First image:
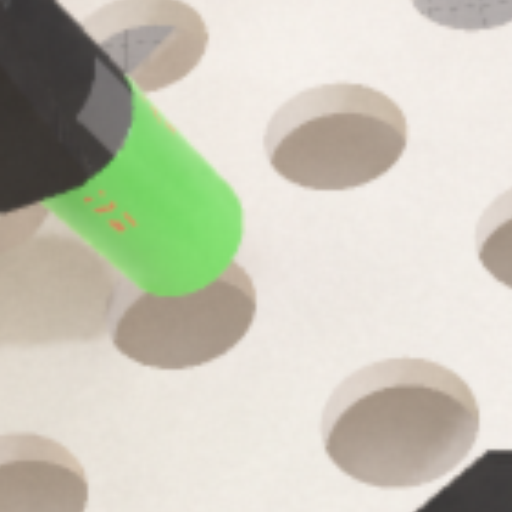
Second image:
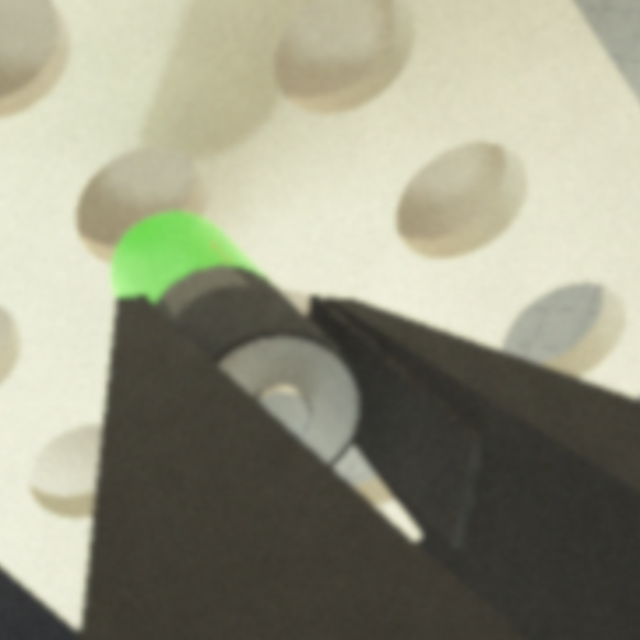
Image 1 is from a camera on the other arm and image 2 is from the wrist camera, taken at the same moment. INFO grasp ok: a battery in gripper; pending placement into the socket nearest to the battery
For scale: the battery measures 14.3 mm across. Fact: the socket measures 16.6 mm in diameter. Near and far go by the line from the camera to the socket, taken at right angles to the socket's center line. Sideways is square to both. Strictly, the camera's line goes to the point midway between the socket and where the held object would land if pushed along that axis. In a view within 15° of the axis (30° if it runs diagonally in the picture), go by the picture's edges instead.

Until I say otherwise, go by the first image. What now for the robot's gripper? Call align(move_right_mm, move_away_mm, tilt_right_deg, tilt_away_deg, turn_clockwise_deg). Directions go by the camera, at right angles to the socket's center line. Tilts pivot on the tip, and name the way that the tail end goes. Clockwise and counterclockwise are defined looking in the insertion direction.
align(-2.1, 0.1, 17, 11, 0)

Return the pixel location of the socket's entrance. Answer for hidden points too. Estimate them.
x=180, y=307

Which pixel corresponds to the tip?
x=181, y=233

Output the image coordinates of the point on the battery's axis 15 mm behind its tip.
x=118, y=173

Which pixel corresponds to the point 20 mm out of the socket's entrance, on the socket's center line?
x=146, y=185

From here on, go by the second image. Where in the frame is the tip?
x=172, y=271

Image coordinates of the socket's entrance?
x=141, y=208

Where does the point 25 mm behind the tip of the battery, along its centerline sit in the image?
x=216, y=329

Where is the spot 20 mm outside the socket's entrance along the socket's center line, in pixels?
x=201, y=291

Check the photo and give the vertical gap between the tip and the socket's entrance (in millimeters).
11.8

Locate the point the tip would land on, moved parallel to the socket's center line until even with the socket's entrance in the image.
x=139, y=223

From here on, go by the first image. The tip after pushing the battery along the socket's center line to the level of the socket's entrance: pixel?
x=199, y=303

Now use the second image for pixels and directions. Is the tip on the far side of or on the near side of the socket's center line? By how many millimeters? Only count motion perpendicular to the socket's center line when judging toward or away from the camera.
1.7 mm to the far side

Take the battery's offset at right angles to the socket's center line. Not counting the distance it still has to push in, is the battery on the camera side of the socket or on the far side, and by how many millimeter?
On the far side, 1.7 mm.

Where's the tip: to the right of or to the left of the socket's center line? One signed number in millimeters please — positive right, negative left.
-1.3
